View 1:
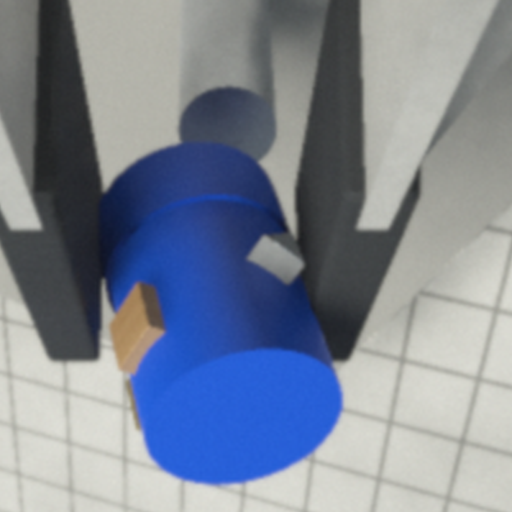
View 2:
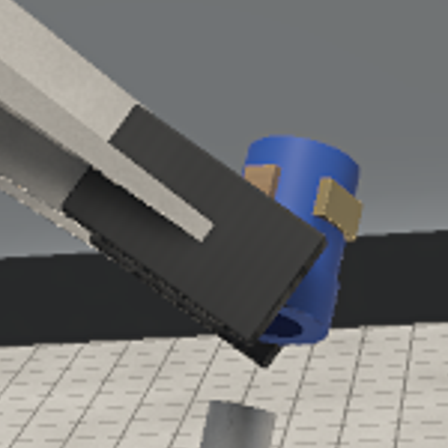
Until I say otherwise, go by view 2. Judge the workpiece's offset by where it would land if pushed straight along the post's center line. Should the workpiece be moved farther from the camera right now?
Yes
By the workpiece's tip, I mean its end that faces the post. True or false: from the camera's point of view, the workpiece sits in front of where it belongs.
True
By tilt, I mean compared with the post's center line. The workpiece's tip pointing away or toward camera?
toward
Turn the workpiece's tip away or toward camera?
away
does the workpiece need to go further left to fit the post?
yes
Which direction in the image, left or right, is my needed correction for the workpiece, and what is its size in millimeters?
Left, 0.9 mm
